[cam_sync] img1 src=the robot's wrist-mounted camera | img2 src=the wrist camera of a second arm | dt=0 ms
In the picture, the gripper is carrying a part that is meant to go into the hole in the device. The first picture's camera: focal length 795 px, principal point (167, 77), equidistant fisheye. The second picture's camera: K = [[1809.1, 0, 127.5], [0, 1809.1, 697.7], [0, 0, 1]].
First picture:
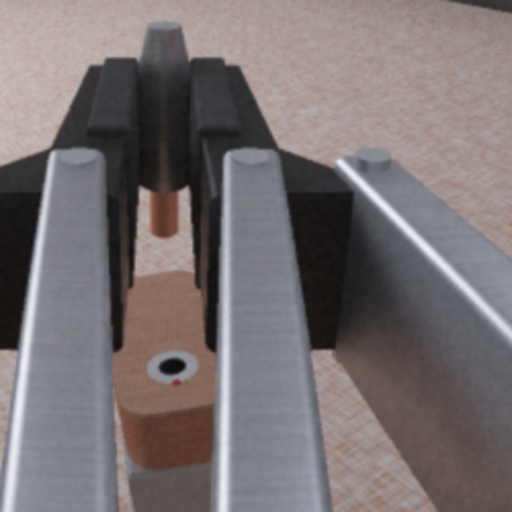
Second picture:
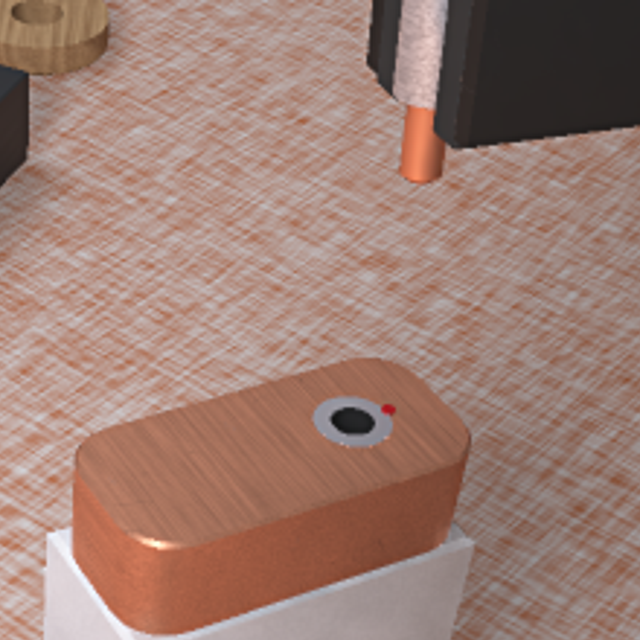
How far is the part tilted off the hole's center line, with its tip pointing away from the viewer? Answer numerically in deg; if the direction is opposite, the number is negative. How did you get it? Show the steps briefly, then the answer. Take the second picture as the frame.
Tip at (419, 177)
20 mm back along its center line: (439, 20)
If it were straight, that would be at (449, 27)
The difference has a component of 7.0 px away from the viewer
At about 3.89 px/mm, that's 7.0 / 3.89 = 1.8 mm
Its tail end leans asin(1.8 / 20) = 5° that way, so its tip points toward the viewer
Answer: -5

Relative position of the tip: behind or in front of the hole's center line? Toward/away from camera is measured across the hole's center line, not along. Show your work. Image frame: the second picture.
The second picture: tip at (419, 177), hole at (352, 421)
The first picture: tip at (164, 234), hole at (172, 366)
Let g be the gap along the axis, d the offset away from the second picture's camera, and s the offset to the right in the second picture
s ≈ 2.7 mm
In the second picture it looks 31.4 mm out along the axis: 0.8 g + 0.61 d = 31.4
In the first picture it looks 25.2 mm out along the axis: 0.78 g - 0.37 d - 0.51 s = 25.2
Solving: g = 36.1 mm, d = 4.2 mm
Answer: Behind
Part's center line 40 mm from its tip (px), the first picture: (164, 29)
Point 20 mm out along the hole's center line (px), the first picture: (162, 292)
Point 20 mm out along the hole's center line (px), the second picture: (374, 301)
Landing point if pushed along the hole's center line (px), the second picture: (375, 406)
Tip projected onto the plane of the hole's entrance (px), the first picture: (183, 379)

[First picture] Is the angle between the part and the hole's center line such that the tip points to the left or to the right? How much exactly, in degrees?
Left, 6°

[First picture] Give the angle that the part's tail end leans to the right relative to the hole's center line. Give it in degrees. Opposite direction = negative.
6
